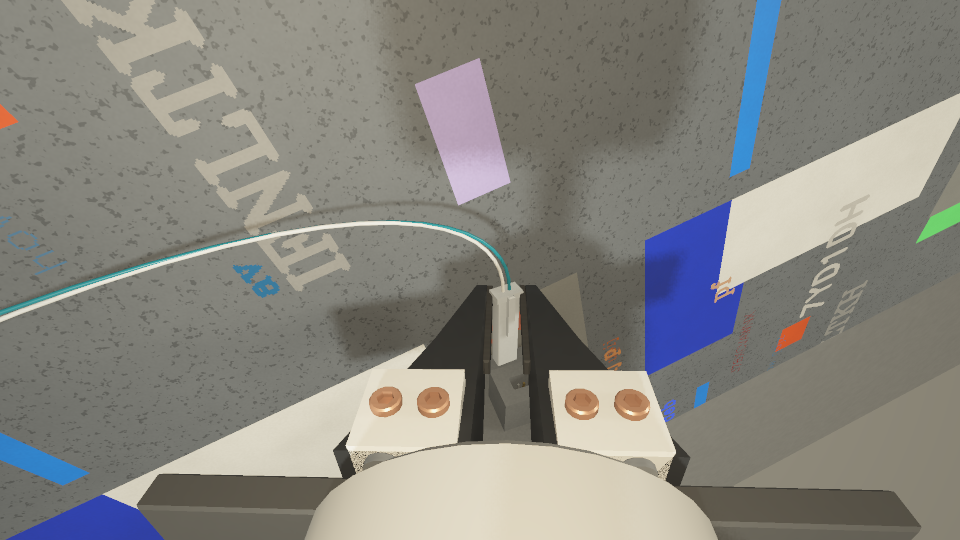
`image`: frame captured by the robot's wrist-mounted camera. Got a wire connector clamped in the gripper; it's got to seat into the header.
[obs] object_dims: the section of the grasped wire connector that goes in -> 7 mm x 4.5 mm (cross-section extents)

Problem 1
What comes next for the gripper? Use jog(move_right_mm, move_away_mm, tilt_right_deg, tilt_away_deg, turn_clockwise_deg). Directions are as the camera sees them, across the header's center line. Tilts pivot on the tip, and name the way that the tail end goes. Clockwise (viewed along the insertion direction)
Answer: jog(6.1, -3.4, 1, -3, 6)
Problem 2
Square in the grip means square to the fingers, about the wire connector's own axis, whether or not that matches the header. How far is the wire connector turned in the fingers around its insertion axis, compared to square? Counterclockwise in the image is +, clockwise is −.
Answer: 28.7°
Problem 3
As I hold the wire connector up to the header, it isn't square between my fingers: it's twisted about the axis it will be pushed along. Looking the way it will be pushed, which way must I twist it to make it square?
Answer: Clockwise
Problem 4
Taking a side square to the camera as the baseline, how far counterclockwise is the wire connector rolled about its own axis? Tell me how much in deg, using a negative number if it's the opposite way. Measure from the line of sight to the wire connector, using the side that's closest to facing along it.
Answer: 29.8
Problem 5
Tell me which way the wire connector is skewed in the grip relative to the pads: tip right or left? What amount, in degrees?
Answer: 1.4° left
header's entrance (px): [521, 380]
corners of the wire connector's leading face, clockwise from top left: [491, 357], [510, 350], [517, 359], [498, 366]
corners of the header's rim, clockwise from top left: [508, 378], [528, 372], [534, 383], [514, 389]
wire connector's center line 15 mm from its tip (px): [505, 324]
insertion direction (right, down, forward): [0.00, 0.79, 0.62]
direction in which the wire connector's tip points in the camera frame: [0.02, 0.81, 0.58]
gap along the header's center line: 6 mm
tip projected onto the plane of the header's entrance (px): [503, 370]
